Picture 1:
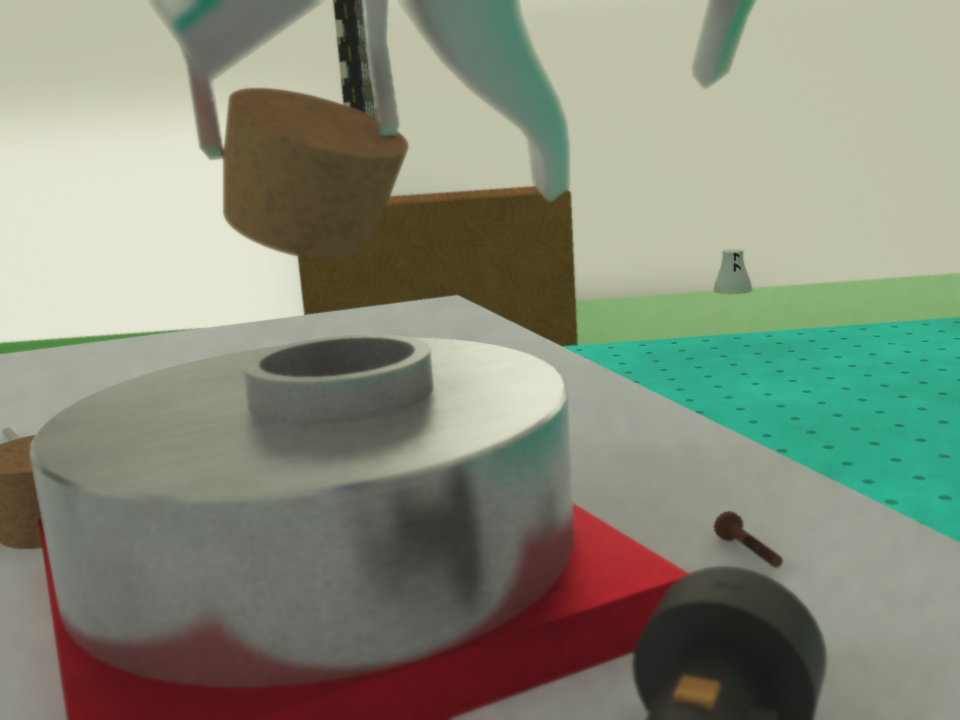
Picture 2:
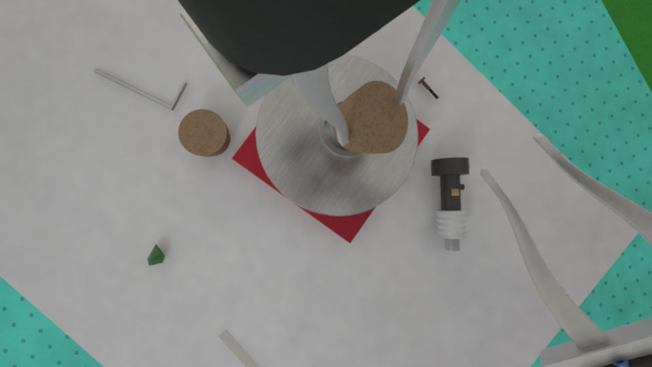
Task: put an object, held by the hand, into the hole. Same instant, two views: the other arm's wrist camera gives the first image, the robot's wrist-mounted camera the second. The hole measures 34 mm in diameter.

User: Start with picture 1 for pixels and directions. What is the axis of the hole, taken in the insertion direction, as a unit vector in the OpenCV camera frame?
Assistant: [0.07, 0.97, 0.24]
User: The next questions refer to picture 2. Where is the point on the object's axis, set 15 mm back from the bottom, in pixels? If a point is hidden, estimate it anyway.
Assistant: (371, 120)
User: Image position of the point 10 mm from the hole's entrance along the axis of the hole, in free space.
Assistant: (352, 121)
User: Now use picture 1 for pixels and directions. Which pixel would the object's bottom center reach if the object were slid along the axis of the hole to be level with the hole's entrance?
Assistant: (311, 364)
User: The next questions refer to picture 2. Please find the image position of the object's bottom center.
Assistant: (355, 126)
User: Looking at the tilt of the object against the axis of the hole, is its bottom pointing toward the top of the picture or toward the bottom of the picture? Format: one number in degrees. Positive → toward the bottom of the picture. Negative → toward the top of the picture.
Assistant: -1
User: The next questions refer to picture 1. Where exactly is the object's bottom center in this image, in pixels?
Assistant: (295, 227)
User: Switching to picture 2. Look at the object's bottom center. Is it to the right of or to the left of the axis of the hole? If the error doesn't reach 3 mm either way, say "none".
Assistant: none
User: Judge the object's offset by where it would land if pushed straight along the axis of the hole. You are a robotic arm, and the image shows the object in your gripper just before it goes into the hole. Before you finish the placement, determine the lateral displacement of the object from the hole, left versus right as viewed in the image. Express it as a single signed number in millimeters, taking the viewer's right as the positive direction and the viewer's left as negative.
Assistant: -1.5 mm
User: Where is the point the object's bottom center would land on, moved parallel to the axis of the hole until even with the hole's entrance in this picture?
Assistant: (347, 137)
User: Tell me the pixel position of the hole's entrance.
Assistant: (349, 125)
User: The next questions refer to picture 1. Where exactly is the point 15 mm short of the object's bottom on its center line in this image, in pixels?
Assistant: (311, 159)
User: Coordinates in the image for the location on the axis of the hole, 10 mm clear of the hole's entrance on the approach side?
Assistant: (333, 311)
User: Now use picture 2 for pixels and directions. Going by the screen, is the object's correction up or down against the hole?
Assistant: The correction is up on the screen.
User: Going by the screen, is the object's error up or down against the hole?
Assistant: The error is down on the screen.
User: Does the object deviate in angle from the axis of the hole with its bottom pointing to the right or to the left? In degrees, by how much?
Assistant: left, 25°
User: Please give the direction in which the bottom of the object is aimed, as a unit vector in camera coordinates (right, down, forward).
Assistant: [-0.49, 0.01, 0.87]
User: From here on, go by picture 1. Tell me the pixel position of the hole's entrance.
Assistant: (337, 355)
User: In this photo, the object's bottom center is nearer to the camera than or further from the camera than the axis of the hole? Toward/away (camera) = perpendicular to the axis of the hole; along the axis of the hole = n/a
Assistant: nearer
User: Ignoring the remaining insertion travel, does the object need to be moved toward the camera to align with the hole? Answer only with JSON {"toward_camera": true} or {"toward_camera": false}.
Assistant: {"toward_camera": false}
